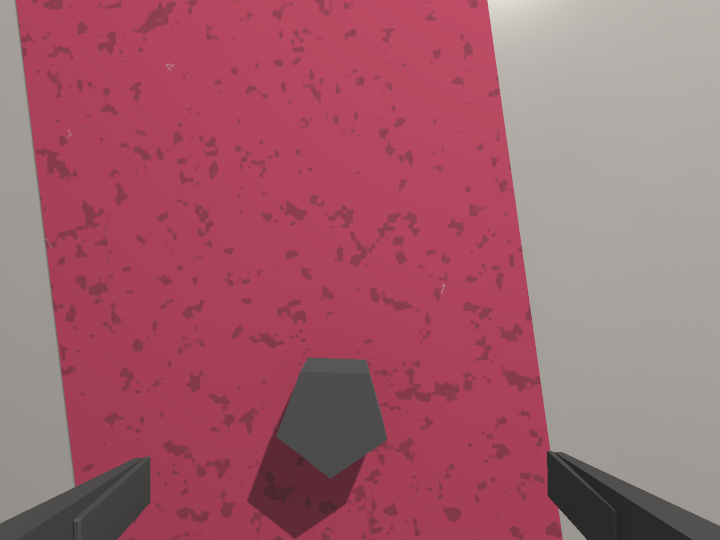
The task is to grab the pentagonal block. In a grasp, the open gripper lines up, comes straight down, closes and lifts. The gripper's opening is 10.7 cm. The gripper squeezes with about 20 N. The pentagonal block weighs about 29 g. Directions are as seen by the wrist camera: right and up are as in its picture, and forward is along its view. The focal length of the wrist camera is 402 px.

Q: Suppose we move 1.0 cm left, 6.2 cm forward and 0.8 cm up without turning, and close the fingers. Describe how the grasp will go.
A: It's held firmly, and lifts cleanly.

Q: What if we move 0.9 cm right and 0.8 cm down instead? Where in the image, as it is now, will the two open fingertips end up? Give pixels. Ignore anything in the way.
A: (183, 507) and (577, 500)

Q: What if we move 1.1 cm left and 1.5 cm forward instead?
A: (139, 454) and (488, 449)
